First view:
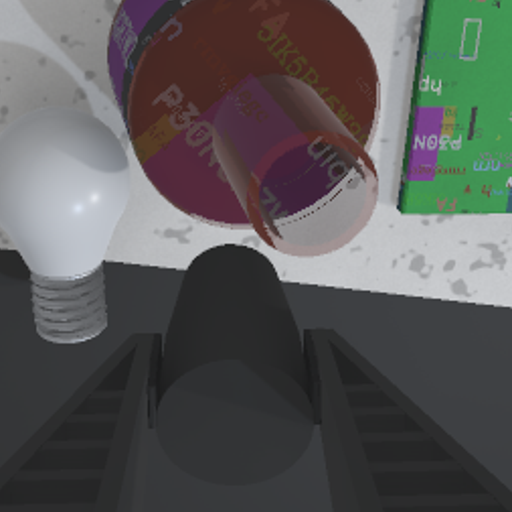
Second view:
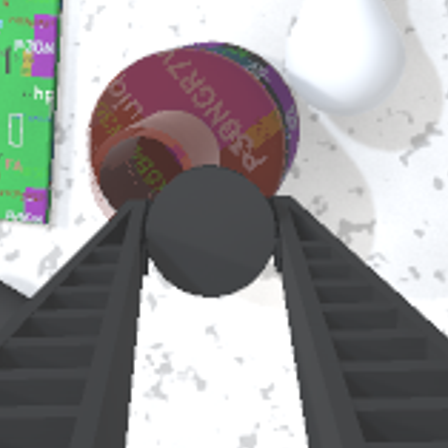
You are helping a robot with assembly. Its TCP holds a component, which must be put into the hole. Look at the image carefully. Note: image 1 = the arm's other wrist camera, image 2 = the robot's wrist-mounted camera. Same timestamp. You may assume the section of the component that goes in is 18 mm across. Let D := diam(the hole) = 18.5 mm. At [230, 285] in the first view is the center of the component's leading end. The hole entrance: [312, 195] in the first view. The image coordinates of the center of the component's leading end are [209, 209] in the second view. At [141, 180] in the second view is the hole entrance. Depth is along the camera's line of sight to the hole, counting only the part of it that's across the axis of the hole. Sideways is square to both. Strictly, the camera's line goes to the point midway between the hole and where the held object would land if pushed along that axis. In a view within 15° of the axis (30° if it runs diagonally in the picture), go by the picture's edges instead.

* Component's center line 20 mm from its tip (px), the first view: [233, 371]
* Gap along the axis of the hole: 29 mm
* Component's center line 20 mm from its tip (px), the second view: [210, 223]
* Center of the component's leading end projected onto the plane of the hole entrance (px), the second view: [234, 180]
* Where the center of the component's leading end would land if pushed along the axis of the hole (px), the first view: [196, 206]
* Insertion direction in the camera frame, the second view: [0.20, -0.07, 0.98]
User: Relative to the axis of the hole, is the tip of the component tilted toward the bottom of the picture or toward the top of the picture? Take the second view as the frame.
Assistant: Down
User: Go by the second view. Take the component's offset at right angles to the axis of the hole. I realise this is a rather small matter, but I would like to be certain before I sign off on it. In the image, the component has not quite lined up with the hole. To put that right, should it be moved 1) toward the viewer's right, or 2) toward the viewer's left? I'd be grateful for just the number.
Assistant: 2
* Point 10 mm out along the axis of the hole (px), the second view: [129, 189]
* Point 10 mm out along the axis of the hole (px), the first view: [329, 219]
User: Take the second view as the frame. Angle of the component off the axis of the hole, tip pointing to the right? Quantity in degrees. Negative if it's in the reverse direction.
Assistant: -10
